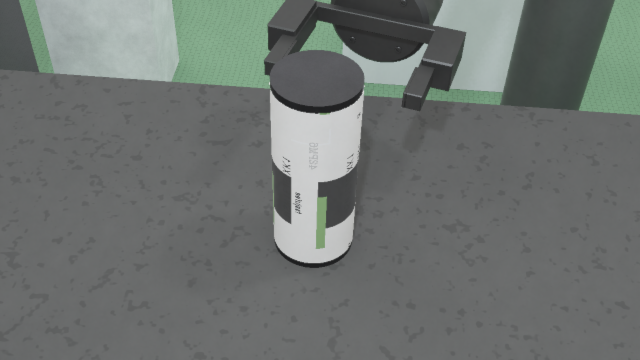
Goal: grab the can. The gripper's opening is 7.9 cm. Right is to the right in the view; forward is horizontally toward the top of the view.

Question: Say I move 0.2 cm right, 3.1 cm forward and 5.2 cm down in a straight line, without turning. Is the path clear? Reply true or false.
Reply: true
